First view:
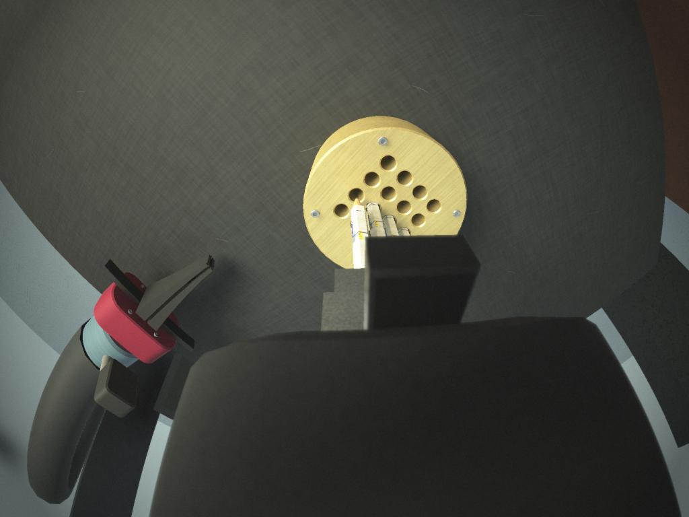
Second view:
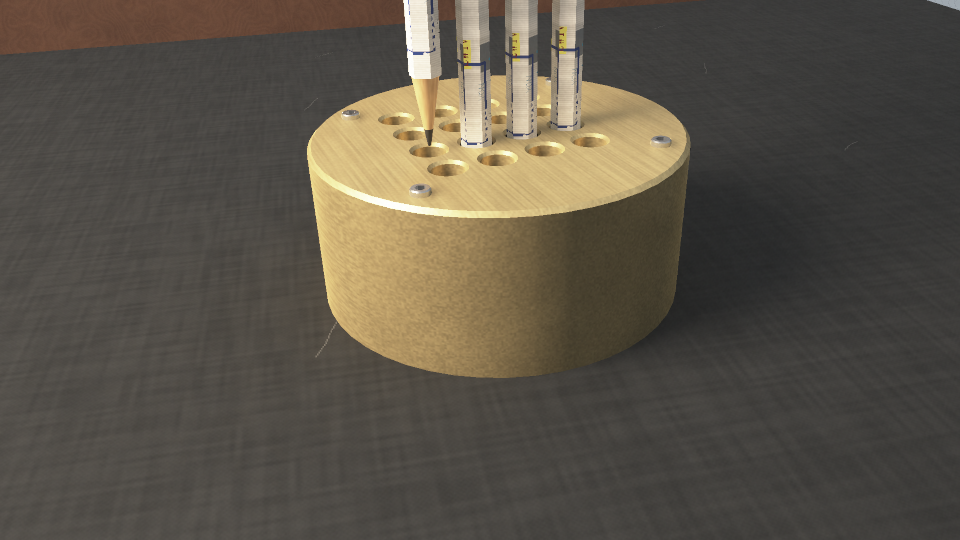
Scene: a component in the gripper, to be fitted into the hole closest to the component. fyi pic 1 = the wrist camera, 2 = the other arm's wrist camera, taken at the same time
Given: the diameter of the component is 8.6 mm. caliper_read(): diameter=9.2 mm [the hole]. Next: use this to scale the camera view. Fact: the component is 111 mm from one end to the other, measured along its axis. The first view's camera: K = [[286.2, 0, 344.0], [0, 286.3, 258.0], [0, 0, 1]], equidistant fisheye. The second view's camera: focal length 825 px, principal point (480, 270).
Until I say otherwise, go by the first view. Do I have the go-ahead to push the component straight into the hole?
Yes. It's lined up and straight, so push it straight in.
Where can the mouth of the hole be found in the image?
(356, 195)
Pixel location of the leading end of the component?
(356, 197)
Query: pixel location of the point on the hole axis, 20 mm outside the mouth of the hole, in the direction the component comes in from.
(358, 210)
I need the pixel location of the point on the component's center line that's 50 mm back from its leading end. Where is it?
(361, 241)
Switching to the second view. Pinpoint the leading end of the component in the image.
(429, 145)
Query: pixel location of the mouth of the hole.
(429, 149)
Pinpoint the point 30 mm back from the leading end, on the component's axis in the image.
(422, 33)
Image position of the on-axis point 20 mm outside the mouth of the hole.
(424, 77)
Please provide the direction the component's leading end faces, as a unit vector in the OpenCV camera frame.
[0.03, 0.87, 0.49]
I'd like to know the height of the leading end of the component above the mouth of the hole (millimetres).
1.3 mm
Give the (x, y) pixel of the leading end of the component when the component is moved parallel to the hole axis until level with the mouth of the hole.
(429, 149)
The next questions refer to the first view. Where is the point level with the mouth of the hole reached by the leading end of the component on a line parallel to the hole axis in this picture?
(356, 196)
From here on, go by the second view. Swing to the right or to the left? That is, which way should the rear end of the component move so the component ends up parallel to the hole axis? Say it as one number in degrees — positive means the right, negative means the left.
0
